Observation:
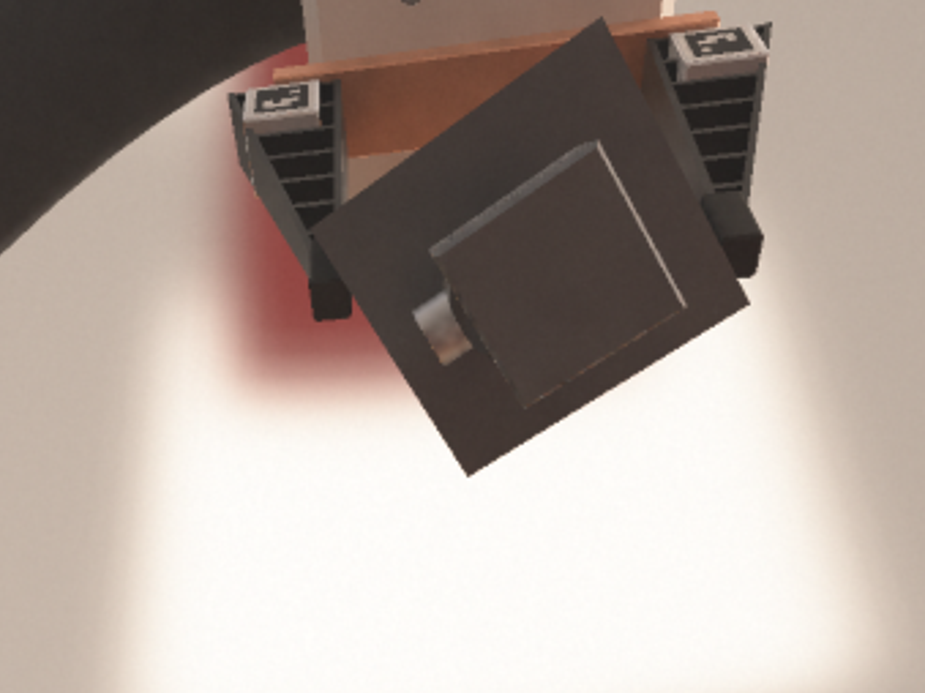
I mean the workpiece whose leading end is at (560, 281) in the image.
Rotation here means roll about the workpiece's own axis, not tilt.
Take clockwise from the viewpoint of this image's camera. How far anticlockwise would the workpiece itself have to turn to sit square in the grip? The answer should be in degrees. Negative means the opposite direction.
-28

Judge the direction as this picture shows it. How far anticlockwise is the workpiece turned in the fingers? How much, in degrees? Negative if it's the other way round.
28
